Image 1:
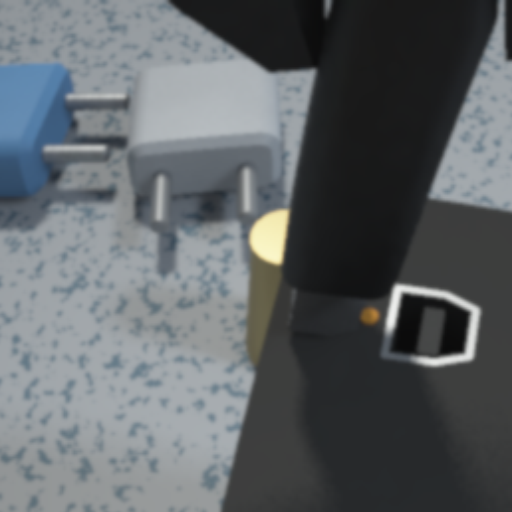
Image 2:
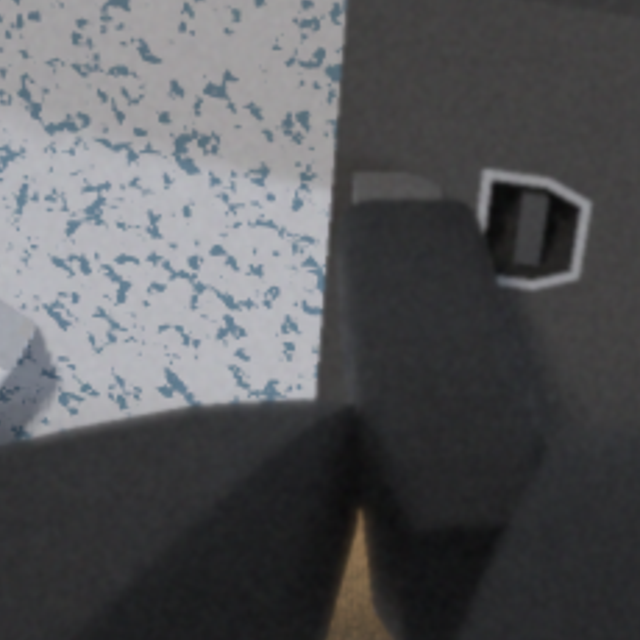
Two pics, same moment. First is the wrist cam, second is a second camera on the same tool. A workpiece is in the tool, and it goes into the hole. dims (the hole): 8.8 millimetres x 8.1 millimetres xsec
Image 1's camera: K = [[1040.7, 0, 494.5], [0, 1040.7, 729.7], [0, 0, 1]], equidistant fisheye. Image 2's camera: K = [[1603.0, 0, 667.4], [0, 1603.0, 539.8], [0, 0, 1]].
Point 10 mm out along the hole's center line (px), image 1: (441, 267)
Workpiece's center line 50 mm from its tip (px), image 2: (466, 565)
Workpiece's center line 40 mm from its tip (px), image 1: (400, 34)
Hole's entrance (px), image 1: (431, 326)
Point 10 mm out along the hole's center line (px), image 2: (533, 276)

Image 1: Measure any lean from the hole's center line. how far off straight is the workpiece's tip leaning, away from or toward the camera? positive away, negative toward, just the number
+5°

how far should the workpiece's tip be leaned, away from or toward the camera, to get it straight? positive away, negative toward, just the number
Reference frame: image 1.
-5°
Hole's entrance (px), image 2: (530, 233)

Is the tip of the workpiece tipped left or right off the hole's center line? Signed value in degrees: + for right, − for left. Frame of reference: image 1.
-8
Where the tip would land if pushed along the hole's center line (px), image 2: (397, 211)
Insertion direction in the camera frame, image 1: [-0.14, 0.27, 0.95]
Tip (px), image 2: (396, 214)
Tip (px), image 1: (325, 304)
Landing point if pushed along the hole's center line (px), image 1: (325, 309)

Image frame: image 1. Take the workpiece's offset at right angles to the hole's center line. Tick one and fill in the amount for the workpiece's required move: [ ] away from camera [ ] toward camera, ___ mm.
Toward camera, 1.5 mm

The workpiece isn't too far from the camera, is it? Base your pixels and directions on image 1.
Yes, it is.
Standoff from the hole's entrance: 0.8 mm
